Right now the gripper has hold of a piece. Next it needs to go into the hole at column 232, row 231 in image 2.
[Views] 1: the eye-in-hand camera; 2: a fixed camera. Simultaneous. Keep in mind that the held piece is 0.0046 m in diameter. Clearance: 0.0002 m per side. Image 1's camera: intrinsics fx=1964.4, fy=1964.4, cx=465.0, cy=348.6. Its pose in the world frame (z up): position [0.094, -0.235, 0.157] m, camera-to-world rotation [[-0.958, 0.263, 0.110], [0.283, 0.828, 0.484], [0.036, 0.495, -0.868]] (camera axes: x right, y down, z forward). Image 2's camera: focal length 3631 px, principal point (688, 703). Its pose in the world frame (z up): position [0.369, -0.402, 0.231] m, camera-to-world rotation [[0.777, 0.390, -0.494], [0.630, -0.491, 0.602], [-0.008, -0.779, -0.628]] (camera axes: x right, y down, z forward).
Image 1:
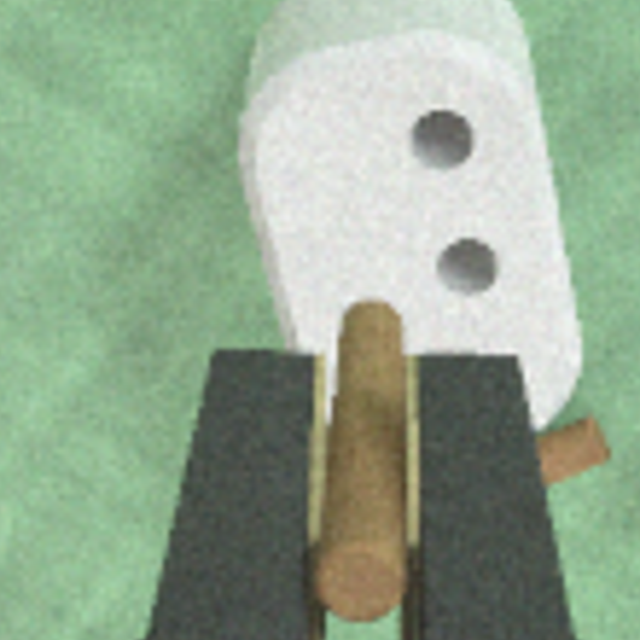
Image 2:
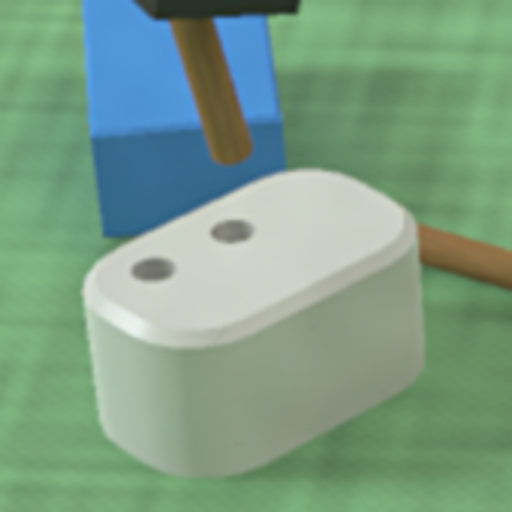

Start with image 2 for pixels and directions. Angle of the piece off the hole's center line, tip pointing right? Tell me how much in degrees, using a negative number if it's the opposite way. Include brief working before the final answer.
Tip at (233, 154)
10 mm back along its center line: (209, 78)
If it were straight, that would be at (225, 71)
The difference has a component of 16.3 px left
At about 9.54 px/mm, that's 16.3 / 9.54 = 1.7 mm
Its tail end leans asin(1.7 / 10) = 10° that way, so its tip points right
Final answer: 10
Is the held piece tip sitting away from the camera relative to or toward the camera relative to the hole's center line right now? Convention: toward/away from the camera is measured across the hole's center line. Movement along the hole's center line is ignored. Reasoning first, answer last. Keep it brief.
Image 2: tip at (233, 154), hole at (232, 231)
Image 1: tip at (371, 327), hole at (468, 267)
Let g be the gap along the axis, d the offset away from image 2's camera, and s the offset to the right in image 2
s ≈ 0.9 mm
In image 2 it looks 8.2 mm out along the axis: 0.86 g + 0.52 d = 8.2
In image 1 it looks -7.3 mm across the axis (right is positive): 0.86 d - 0.5 s = -7.3
Solving: g = 14.4 mm, d = -8.0 mm
Final answer: Toward
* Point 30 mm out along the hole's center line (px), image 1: (485, 475)
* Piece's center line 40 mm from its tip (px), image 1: (361, 559)
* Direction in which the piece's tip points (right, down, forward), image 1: [-0.03, -0.32, 0.95]
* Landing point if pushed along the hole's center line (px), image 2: (244, 268)
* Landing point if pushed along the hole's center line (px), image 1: (372, 239)
